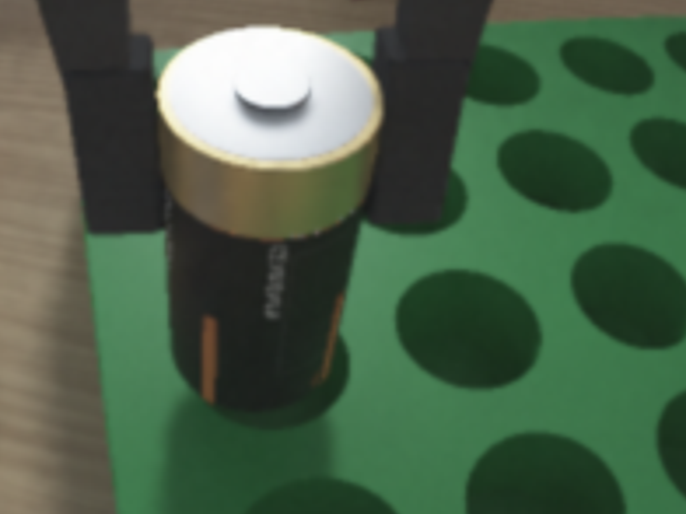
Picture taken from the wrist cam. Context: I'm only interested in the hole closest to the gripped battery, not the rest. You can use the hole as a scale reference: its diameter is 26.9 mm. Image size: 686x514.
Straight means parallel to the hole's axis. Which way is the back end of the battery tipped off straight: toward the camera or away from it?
The back end is tipped toward the camera.
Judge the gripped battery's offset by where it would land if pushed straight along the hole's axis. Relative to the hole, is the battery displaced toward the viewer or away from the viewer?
Toward the viewer
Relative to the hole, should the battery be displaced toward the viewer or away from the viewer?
Away from the viewer
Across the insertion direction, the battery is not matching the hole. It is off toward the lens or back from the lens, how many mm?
Toward the lens, 1.5 mm.
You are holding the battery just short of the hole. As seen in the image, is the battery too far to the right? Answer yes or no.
No
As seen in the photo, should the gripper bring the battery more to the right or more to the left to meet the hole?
It should bring it more to the right.
